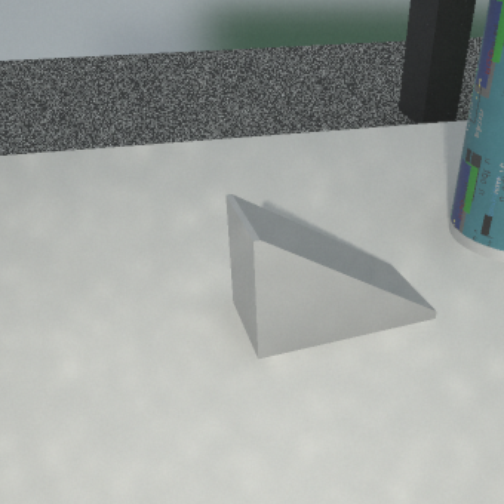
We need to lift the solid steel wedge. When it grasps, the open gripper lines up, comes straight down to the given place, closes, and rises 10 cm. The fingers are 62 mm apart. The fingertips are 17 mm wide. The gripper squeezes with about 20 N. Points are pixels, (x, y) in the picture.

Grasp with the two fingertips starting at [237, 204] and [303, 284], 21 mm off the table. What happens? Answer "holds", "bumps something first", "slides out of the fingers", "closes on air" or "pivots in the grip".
bumps something first
